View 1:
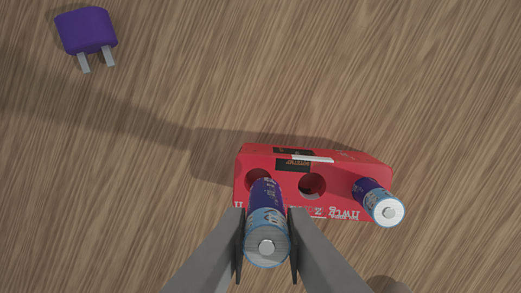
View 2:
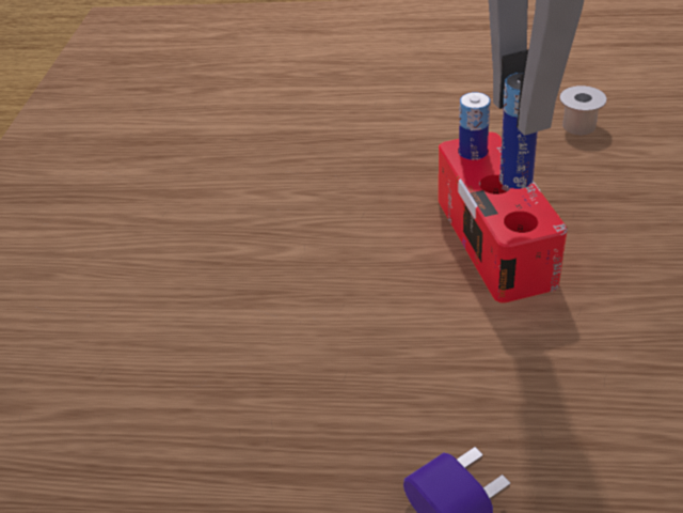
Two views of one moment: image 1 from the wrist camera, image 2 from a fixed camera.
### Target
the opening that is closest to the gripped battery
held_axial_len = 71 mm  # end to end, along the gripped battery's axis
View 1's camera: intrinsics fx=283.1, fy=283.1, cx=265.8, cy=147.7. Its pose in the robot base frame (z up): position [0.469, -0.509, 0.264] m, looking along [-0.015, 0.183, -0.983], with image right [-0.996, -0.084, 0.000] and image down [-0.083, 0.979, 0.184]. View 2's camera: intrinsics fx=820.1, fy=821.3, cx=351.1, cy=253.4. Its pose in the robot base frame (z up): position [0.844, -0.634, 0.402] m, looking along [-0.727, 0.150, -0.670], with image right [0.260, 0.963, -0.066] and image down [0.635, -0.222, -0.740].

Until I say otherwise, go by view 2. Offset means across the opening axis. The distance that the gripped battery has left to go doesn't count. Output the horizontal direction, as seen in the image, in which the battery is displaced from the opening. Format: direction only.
left
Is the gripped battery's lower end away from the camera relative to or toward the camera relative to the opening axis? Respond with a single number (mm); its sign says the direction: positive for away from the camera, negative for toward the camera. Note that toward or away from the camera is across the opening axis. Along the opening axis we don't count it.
4
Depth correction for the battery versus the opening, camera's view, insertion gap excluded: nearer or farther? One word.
nearer
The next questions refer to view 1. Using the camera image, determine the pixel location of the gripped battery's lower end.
[265, 192]
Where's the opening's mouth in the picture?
[258, 181]
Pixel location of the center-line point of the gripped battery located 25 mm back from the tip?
[265, 206]
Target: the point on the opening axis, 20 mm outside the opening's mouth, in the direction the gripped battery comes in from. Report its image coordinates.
[257, 190]
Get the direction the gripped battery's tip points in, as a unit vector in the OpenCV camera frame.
[-0.01, -0.18, 0.98]
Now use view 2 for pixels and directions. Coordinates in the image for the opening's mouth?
[520, 221]
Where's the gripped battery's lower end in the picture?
[516, 179]
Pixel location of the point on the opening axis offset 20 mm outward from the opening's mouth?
[523, 197]
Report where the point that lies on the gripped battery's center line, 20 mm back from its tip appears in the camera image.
[518, 153]
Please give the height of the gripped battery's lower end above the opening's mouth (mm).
31 mm
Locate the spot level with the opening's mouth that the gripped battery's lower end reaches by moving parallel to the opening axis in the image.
[513, 217]
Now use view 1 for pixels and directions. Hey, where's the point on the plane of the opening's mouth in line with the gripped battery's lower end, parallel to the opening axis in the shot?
[265, 178]
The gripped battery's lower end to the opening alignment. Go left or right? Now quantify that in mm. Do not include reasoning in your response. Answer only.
Left, 6 mm
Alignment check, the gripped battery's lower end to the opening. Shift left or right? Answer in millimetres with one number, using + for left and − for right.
6
